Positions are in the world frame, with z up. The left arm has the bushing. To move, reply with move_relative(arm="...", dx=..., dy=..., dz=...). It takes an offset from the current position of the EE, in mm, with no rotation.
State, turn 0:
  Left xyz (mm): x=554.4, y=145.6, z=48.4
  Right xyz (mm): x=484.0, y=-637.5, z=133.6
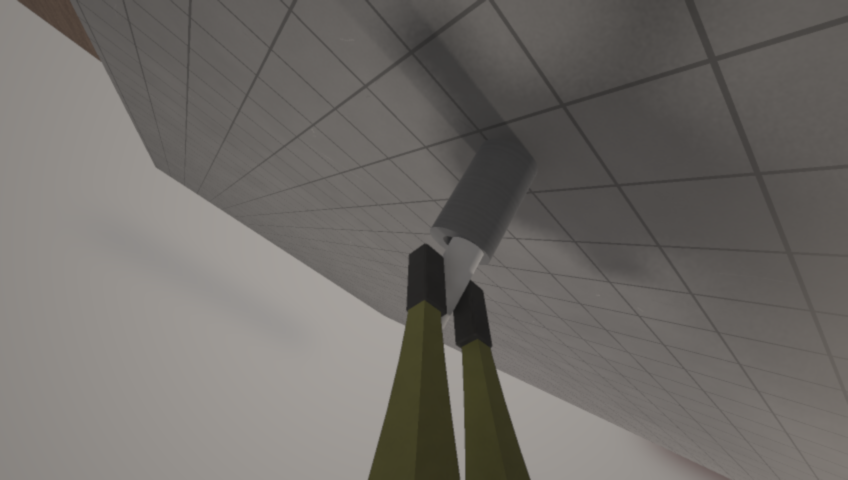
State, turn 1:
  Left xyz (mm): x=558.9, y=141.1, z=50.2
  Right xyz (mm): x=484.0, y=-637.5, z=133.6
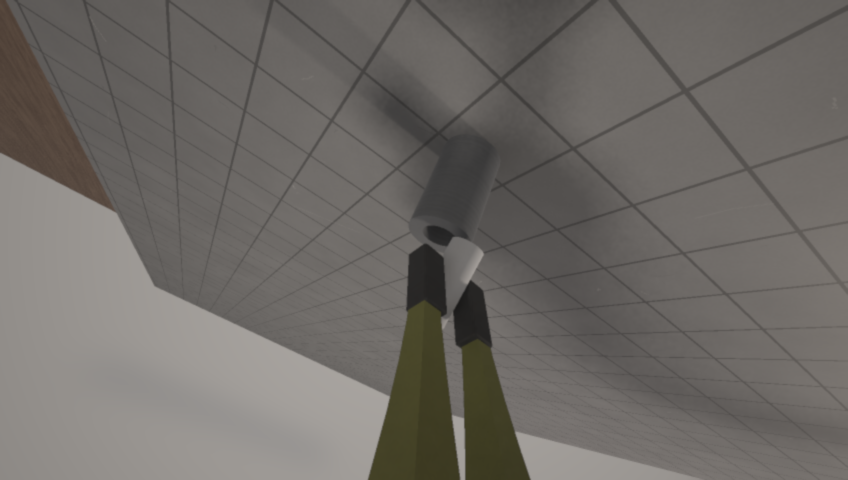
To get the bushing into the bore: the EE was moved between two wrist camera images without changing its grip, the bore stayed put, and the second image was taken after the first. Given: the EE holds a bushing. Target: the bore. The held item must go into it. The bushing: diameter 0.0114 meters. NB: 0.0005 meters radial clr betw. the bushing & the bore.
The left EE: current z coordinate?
50.2
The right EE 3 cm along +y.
move_relative(arm="right", dx=0.0, dy=30.0, dz=0.0)
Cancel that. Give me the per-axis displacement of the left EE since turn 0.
x=4.5, y=-4.5, z=1.8
